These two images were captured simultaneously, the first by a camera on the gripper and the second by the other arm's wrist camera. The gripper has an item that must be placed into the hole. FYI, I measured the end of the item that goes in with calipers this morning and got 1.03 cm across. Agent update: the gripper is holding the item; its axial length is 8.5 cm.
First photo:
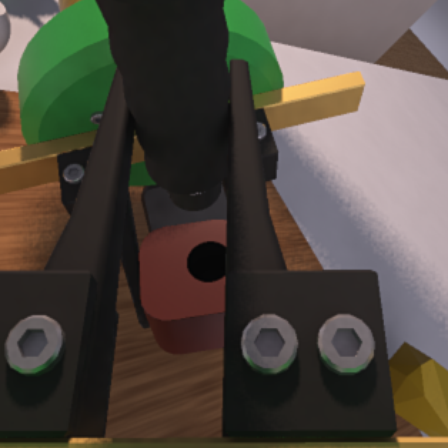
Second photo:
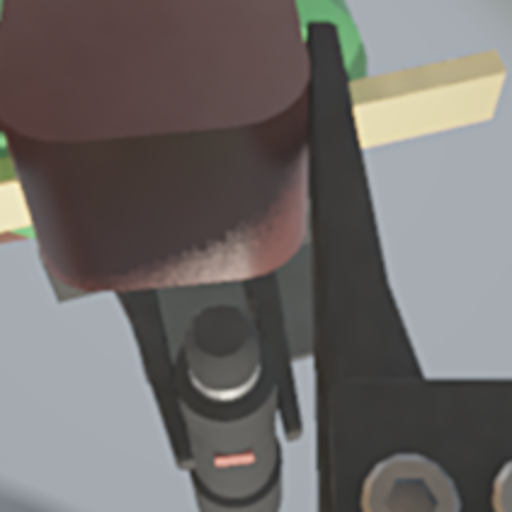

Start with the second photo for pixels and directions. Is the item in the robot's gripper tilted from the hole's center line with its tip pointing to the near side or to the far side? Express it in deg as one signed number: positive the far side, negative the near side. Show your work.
Tip at [220, 331]
50 mm back along its center line: [233, 442]
If it were straight, that would be at [235, 484]
The difference has a component of 40.4 px to the far side
At about 5.49 px/mm, that's 40.4 / 5.49 = 7.4 mm
Its back end leans asin(7.4 / 50) = 9° that way, so its tip points to the near side
So: -9
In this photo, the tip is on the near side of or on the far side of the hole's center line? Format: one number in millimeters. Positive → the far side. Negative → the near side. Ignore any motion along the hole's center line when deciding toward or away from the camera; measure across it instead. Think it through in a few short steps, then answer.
Tip at [220, 331], hole at [209, 186]
Gap along the axis ≈ 37.7 mm
Pushed straight in, it lands at [202, 146]
Its miss has a component of 40.8 px to the far side
Scale that way ≈ 7.08 px/mm
Offset = 40.8 / 7.08 = 5.8 mm
So: 5.8
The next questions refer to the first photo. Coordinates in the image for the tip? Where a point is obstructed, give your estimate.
[195, 193]
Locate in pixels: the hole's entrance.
[209, 261]
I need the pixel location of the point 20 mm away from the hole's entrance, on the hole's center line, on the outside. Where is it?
[202, 217]
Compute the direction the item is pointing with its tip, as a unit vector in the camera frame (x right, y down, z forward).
[0.00, 0.54, 0.84]
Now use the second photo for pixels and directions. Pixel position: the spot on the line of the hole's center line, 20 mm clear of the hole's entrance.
[219, 293]
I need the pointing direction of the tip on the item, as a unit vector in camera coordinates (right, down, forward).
[-0.01, -0.58, -0.82]
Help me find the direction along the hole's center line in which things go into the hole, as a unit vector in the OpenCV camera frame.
[-0.02, -0.69, -0.72]
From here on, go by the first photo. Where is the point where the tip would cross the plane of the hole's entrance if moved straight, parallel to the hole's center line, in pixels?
[210, 282]
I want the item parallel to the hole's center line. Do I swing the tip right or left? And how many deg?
0°
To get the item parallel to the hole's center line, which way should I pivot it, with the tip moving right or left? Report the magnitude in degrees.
0°
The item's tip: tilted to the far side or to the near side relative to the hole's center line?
far side
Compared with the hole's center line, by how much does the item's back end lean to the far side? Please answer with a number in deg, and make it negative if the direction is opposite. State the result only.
-8
